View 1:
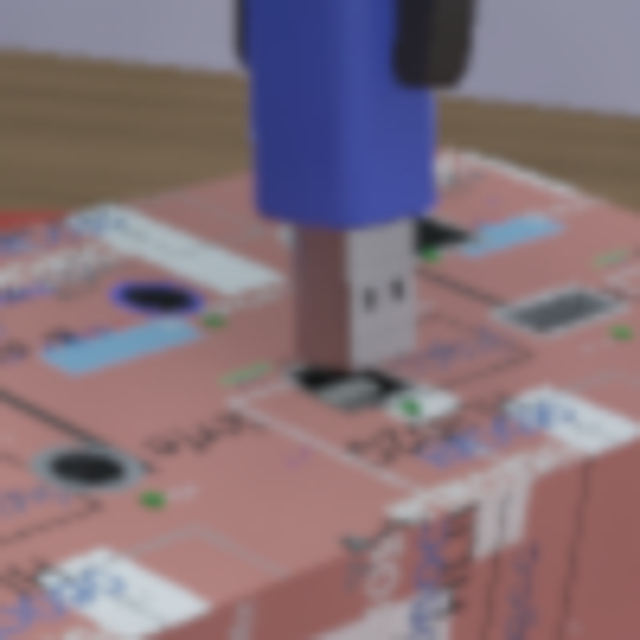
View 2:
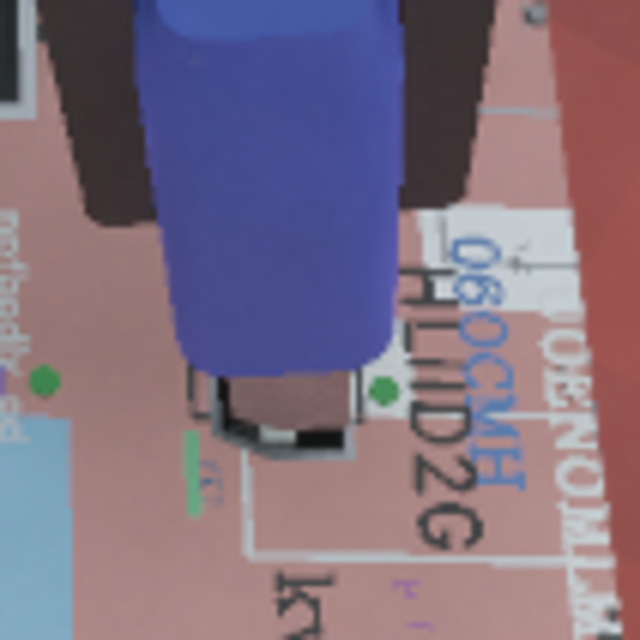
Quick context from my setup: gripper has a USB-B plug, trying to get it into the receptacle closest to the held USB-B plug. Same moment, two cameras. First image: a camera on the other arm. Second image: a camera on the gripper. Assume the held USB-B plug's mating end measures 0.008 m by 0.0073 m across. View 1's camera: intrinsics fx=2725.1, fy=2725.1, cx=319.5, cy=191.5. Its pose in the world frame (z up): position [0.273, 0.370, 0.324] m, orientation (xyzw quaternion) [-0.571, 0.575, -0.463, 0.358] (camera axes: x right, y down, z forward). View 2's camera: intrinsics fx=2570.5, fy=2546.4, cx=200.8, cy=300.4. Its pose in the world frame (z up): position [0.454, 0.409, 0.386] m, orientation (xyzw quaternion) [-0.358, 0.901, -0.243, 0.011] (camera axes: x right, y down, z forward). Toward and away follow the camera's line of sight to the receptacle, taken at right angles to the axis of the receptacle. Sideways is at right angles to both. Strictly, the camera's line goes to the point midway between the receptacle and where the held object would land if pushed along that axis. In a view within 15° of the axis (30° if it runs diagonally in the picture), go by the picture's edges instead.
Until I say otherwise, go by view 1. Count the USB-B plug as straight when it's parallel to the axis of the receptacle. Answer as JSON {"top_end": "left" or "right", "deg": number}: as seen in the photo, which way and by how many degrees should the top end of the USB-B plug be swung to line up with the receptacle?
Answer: {"top_end": "right", "deg": 9}
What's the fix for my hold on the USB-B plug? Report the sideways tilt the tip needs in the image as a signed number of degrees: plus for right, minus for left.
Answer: -9°
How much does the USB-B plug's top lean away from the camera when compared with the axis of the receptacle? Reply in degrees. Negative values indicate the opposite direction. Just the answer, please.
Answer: +7
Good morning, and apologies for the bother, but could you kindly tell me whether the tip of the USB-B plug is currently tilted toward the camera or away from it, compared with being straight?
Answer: Toward
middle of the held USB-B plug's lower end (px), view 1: (351, 357)
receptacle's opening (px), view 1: (346, 382)
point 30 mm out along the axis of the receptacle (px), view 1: (392, 31)
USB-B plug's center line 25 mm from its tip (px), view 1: (339, 54)
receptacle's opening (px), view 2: (279, 389)
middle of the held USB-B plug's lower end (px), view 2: (288, 374)
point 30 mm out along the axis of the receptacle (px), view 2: (381, 158)
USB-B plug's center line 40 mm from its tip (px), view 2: (267, 36)
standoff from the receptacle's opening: 2.3 mm
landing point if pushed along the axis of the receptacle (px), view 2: (281, 388)
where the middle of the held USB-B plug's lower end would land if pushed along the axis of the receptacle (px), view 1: (348, 382)
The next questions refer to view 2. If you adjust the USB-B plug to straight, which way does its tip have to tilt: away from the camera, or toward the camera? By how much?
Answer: Toward the camera, 5 degrees
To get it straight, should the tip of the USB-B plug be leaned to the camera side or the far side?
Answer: Lean it 5° to the camera side.
